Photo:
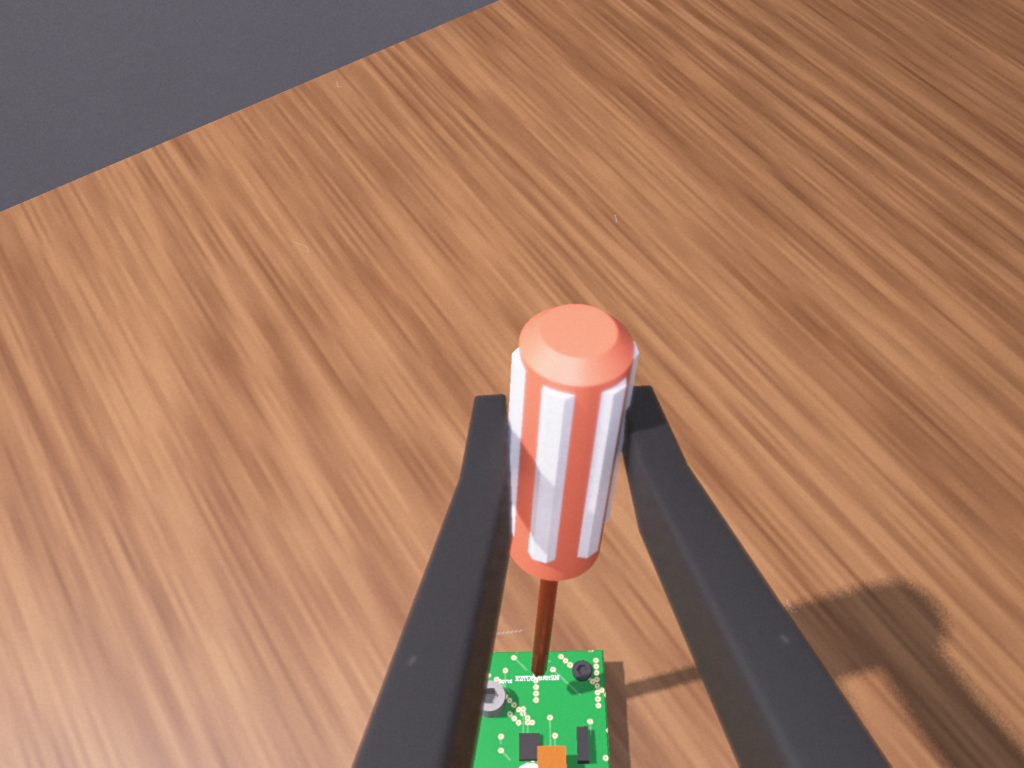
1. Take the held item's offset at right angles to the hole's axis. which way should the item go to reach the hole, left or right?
left

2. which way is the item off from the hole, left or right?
right

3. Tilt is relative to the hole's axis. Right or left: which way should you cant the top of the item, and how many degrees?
Left, 5.7 degrees

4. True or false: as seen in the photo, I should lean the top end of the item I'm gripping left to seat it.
True

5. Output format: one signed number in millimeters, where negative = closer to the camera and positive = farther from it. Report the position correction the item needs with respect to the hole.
-2

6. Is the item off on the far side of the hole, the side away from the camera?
Yes

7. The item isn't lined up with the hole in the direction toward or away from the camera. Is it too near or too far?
Too far

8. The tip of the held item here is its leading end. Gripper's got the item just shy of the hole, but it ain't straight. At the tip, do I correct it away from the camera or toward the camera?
Away

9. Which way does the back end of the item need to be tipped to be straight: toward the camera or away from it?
The back end needs to be tipped toward the camera.

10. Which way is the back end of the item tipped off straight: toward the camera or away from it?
The back end is tipped away from the camera.
